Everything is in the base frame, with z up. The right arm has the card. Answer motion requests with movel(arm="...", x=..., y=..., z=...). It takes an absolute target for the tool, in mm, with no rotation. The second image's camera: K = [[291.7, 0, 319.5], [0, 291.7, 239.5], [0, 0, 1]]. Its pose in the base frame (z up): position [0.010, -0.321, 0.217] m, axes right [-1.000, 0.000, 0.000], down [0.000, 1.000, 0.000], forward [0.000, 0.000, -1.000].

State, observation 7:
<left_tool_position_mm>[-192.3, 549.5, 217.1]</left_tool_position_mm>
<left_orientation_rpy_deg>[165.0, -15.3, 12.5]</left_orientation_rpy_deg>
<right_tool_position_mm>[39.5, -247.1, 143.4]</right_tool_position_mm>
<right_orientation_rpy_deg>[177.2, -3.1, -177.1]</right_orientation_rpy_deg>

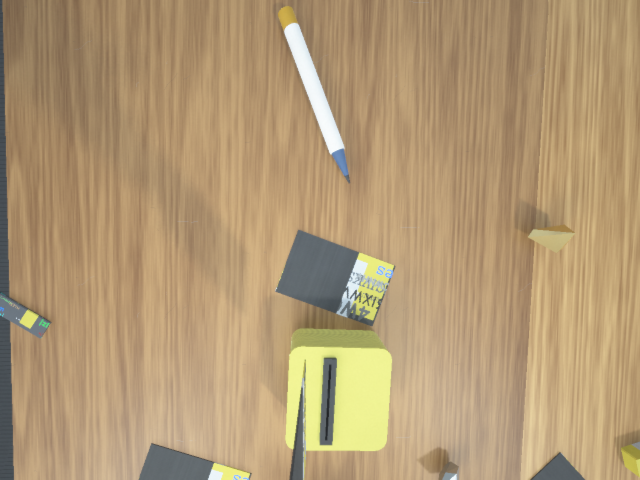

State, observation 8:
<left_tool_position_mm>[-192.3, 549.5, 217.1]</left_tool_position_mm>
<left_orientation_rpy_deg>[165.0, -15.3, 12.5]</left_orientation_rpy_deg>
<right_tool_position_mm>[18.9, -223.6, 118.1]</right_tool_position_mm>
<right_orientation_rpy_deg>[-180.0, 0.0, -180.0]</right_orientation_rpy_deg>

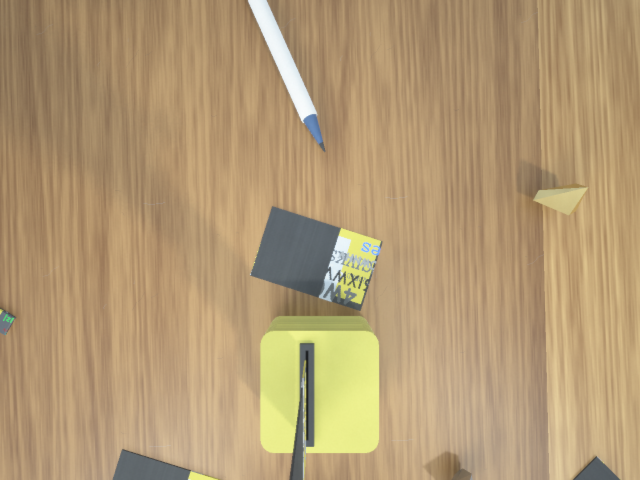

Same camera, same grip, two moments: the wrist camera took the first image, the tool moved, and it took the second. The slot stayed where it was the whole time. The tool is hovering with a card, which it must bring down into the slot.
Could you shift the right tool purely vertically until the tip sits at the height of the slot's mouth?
movel(arm="right", x=18.9, y=-223.6, z=110.4)
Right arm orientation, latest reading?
[-180.0, 0.0, -180.0]
